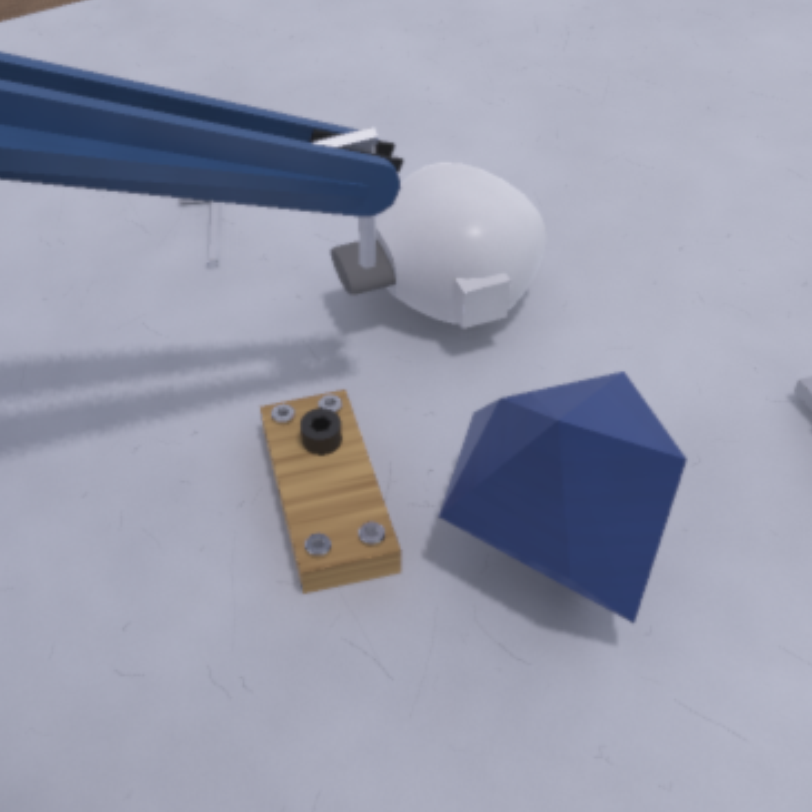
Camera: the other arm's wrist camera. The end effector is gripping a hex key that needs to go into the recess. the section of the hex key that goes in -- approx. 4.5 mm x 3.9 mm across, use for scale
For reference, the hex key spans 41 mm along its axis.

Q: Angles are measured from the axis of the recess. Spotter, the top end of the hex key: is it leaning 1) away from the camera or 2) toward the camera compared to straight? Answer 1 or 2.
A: 2
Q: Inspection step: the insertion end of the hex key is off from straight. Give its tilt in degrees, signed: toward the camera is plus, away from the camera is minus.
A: -3°
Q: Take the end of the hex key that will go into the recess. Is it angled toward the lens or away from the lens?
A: Away from the lens
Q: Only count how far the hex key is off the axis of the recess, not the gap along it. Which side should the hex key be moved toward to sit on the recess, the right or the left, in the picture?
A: left
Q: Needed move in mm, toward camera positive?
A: 31.5 mm
